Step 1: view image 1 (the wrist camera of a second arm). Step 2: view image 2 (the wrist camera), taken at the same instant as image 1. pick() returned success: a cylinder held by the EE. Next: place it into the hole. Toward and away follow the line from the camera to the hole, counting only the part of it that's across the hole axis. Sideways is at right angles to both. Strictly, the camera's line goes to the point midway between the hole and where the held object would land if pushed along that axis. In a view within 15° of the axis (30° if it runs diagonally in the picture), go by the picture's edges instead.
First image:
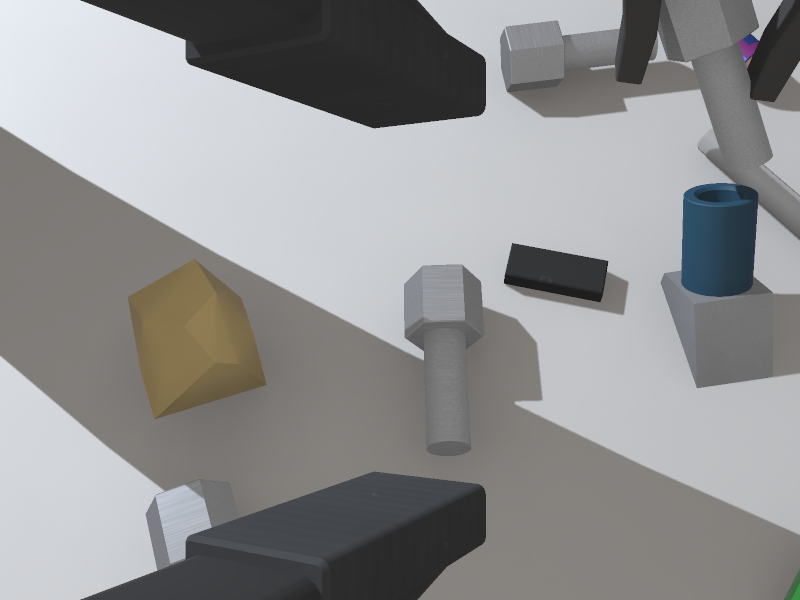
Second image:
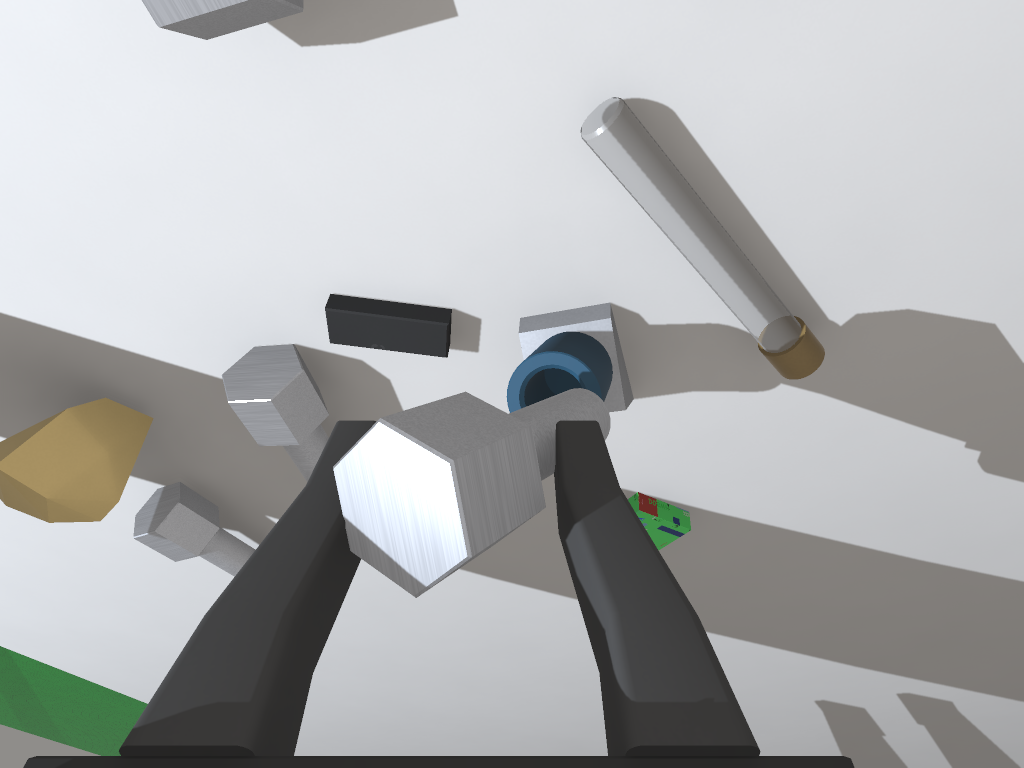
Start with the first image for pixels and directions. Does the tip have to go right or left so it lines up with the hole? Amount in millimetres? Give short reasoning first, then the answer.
Tip at (749, 161), hole at (720, 193)
Gap along the axis ≈ 12.1 mm
Pushed straight in, it lands at (747, 193)
Its miss has a component of 27.0 px right
Scale that way ≈ 2.89 px/mm
Offset = 27.0 / 2.89 = 9.3 mm
So: Left, 9.3 mm

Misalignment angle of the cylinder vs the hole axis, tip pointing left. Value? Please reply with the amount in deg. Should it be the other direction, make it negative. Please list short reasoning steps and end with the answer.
Tip at (749, 161)
50 mm back along its center line: (708, 31)
If it were straight, that would be at (757, 19)
The difference has a component of 49.2 px left
At about 3.15 px/mm, that's 49.2 / 3.15 = 15.6 mm
Its tail end leans asin(15.6 / 50) = 18° that way, so its tip points right
So: -18
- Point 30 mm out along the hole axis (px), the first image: (724, 114)
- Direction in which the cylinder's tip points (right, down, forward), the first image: [0.42, 0.85, 0.33]
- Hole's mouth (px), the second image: (553, 399)
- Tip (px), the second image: (580, 419)
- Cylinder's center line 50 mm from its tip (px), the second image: (467, 475)
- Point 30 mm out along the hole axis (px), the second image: (531, 430)
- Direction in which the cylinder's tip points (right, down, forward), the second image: [0.52, -0.18, 0.83]
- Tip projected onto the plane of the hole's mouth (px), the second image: (586, 407)
